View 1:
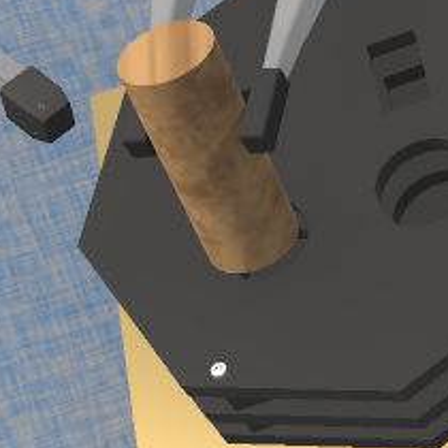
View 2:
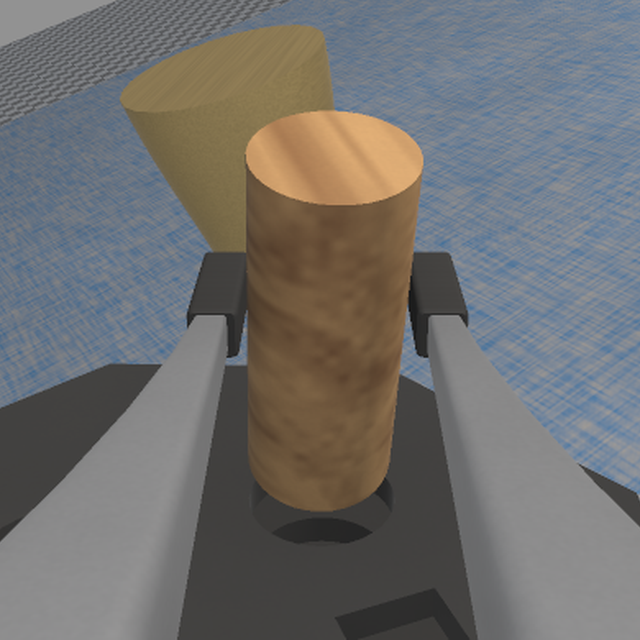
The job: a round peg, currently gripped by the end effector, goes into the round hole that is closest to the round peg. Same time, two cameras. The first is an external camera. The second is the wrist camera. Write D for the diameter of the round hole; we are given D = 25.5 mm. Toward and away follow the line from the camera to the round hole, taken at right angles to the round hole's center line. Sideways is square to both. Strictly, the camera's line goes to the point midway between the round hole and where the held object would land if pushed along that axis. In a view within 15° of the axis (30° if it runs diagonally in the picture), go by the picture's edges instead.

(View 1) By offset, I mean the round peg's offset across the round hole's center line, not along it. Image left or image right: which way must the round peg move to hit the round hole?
Image right
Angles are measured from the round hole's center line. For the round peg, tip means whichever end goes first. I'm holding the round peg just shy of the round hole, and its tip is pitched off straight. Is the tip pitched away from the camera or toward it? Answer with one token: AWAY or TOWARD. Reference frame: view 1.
TOWARD
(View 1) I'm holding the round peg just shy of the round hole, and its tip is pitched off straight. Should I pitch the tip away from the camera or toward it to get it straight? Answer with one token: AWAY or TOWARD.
AWAY
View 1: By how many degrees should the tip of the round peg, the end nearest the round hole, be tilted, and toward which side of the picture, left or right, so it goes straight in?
7° to the right
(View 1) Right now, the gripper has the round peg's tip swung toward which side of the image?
Left
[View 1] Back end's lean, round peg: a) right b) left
a
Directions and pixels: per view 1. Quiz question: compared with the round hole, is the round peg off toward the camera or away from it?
Toward it
